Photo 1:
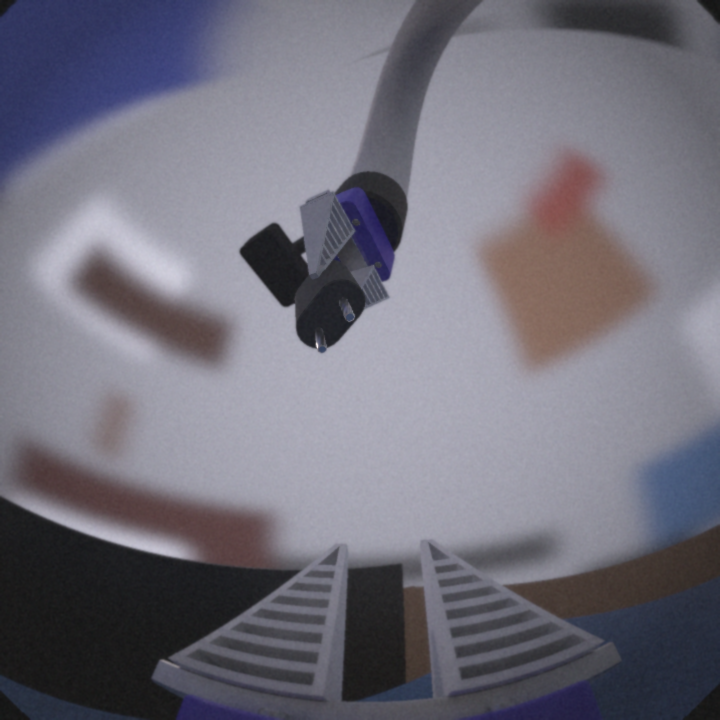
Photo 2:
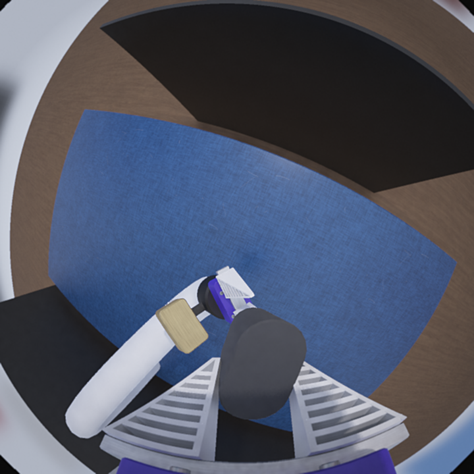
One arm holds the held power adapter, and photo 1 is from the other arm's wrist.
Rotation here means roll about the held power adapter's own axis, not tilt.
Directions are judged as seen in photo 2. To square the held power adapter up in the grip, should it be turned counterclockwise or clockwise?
Counterclockwise
